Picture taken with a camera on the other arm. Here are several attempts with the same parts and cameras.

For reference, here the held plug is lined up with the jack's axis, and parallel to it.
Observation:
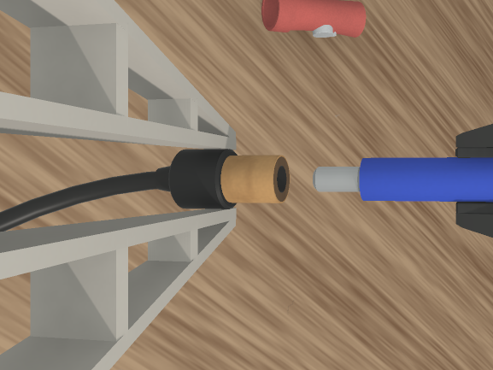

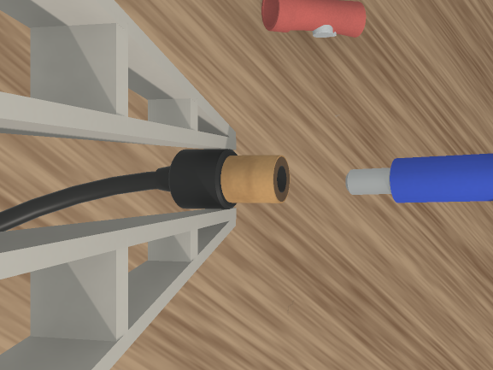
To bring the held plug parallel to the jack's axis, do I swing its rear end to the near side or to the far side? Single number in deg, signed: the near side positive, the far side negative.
-10
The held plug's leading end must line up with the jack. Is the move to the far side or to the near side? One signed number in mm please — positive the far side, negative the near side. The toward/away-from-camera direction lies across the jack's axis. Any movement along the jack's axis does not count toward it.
1
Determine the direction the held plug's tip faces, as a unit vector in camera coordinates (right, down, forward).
[-0.93, 0.04, 0.36]

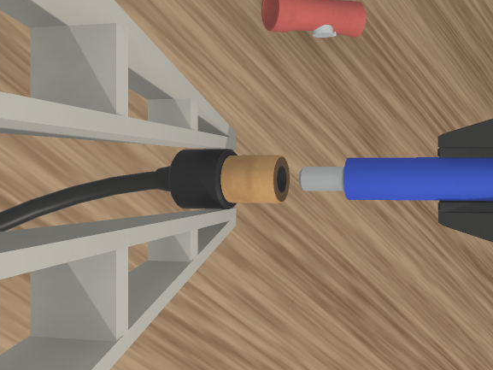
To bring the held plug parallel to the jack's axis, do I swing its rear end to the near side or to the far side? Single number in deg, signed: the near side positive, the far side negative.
0
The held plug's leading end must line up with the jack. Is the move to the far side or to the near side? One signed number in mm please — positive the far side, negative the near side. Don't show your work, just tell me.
-2
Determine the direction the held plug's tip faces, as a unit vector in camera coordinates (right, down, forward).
[-0.98, 0.00, 0.18]

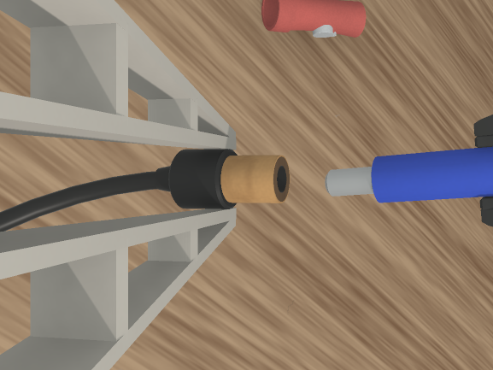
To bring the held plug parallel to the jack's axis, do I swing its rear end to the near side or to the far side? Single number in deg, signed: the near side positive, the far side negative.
-8
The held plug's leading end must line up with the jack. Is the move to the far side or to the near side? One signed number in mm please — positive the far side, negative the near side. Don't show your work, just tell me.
7
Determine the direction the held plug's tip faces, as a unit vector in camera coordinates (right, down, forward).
[-0.95, 0.07, 0.31]

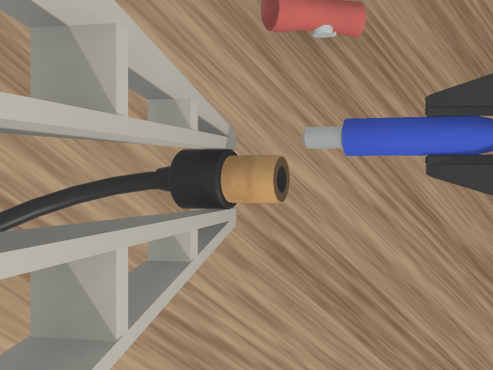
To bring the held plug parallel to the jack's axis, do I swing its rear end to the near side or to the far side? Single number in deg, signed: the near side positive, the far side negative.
-1
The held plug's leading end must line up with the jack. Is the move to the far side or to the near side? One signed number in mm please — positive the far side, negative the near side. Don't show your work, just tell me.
-16
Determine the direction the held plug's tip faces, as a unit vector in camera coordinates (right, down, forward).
[-0.98, 0.00, 0.20]

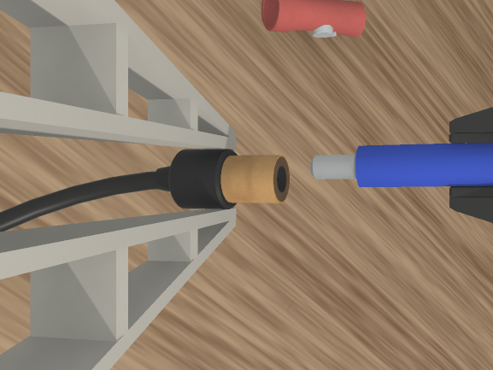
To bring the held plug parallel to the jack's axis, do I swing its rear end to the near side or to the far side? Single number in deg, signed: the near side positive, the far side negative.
0
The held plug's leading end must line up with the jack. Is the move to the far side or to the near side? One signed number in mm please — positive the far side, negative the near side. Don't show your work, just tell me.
-3
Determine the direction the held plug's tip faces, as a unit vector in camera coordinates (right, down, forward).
[-0.98, 0.01, 0.18]

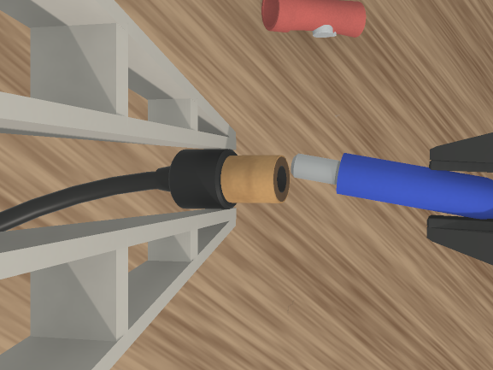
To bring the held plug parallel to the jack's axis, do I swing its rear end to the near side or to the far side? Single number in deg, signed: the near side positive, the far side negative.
7
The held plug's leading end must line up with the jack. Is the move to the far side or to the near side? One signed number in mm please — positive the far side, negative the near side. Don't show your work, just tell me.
-1
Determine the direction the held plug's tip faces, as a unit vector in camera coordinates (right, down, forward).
[-0.98, -0.17, 0.06]

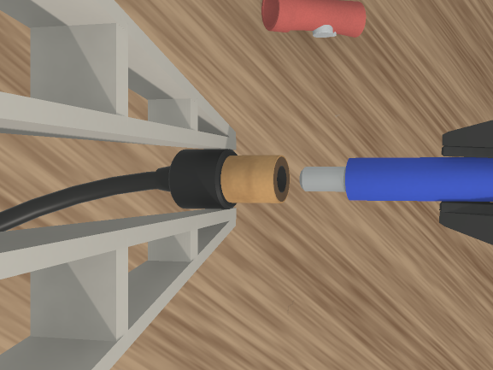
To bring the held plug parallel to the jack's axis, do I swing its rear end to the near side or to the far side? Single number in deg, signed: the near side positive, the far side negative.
0
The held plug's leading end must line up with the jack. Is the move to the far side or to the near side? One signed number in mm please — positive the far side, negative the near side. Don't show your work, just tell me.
0
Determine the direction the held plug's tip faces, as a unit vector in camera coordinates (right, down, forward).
[-0.98, 0.00, 0.18]
